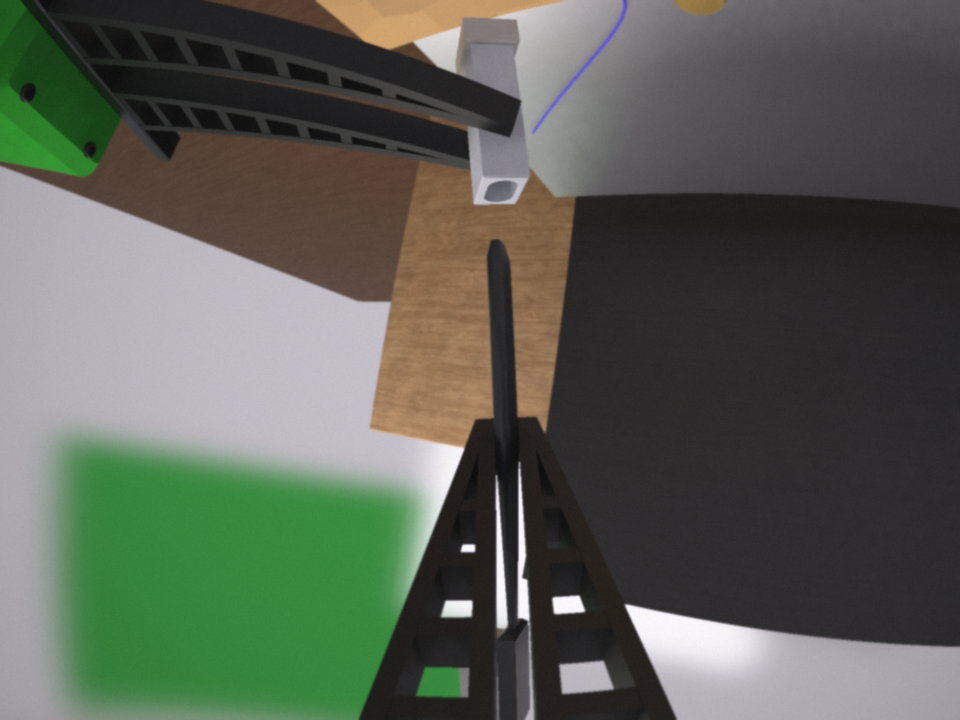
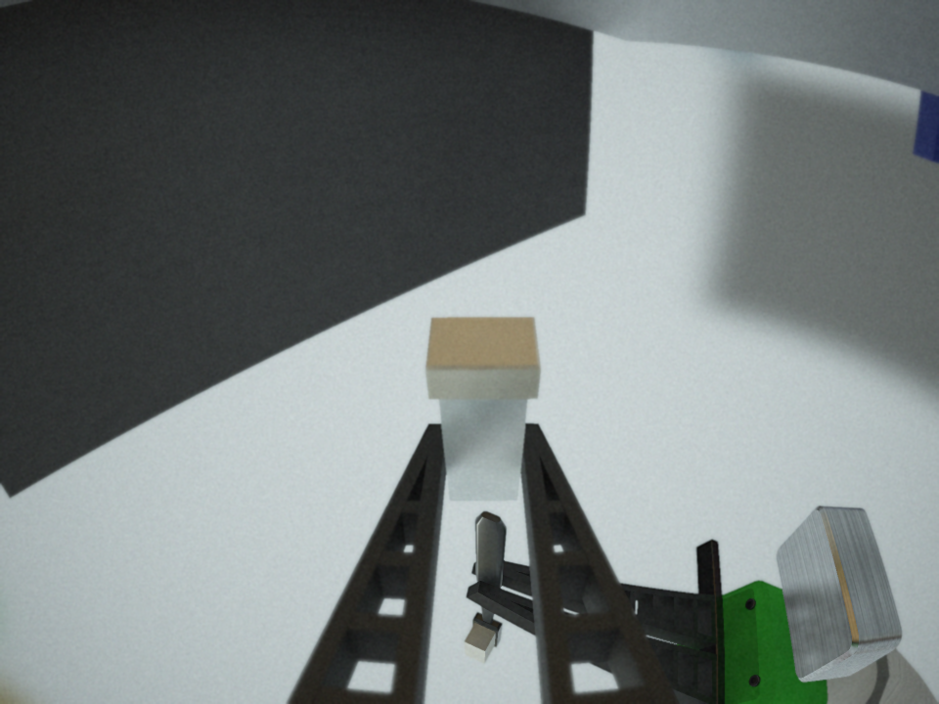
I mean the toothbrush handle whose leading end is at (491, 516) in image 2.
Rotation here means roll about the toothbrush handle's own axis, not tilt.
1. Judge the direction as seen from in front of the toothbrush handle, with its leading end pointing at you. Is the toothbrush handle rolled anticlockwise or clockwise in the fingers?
clockwise

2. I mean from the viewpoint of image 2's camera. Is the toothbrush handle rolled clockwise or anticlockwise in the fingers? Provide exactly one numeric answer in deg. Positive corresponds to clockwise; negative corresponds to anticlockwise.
16

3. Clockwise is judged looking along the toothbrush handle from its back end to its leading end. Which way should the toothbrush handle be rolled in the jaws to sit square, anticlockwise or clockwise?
clockwise
